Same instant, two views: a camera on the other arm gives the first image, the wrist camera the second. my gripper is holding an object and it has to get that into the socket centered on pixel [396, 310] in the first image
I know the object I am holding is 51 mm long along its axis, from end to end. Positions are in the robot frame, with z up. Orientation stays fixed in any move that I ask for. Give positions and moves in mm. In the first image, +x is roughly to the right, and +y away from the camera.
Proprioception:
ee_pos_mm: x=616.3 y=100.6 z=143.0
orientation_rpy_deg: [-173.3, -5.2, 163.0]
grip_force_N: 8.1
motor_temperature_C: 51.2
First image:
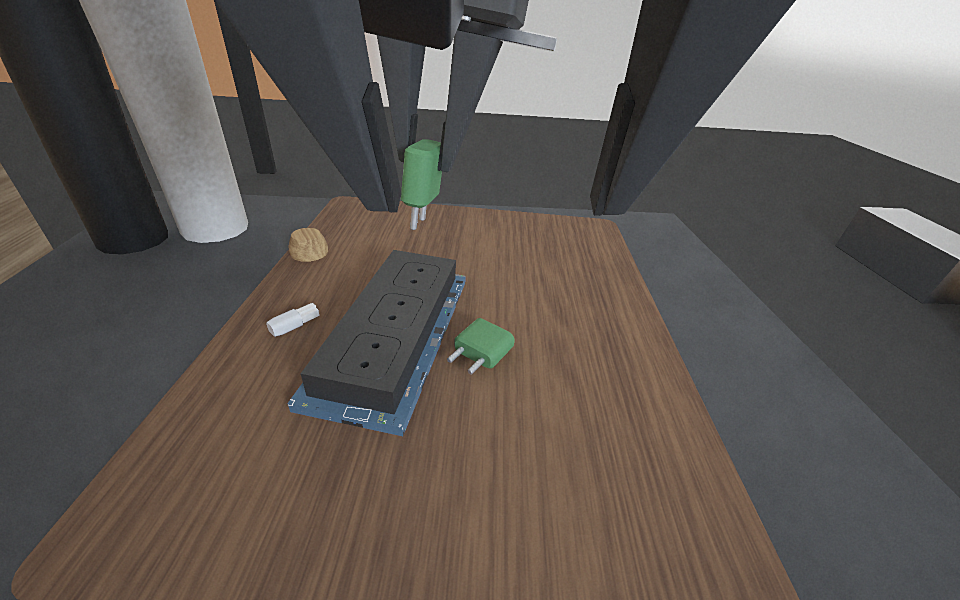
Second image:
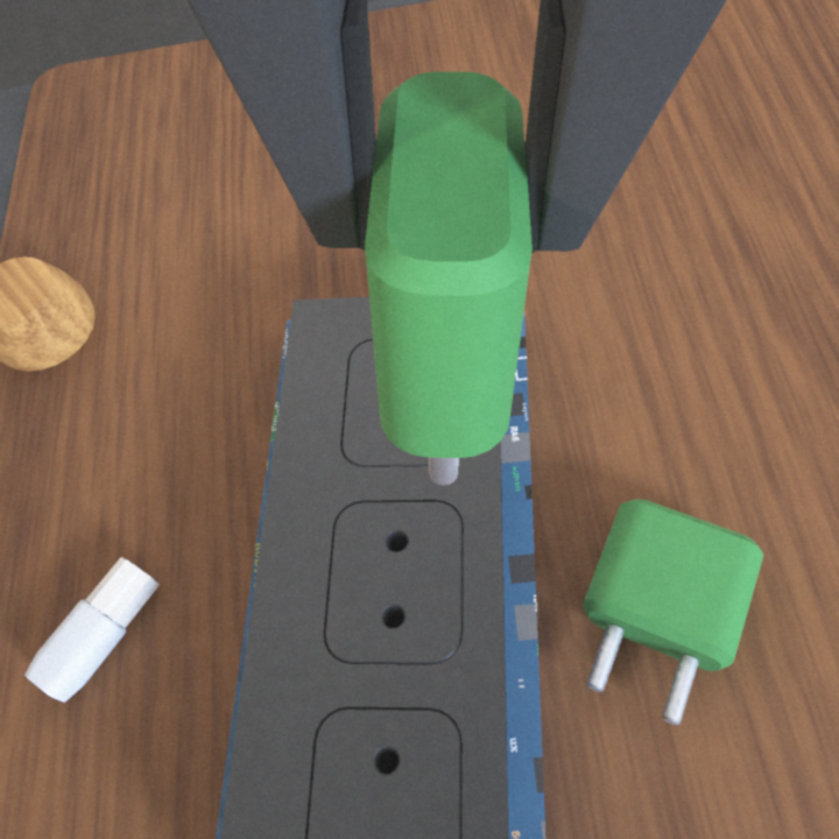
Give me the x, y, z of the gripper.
x=616.3 y=100.6 z=143.0
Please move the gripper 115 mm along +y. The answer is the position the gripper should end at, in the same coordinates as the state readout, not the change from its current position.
x=616.3 y=215.6 z=143.0
